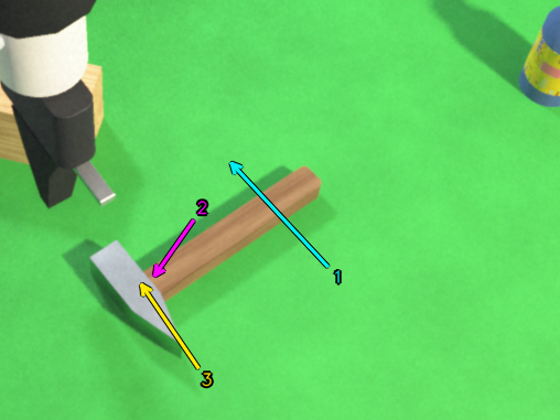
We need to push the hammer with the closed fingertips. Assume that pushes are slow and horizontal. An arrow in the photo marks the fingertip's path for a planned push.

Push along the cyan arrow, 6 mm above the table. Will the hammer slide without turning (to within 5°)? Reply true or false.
false
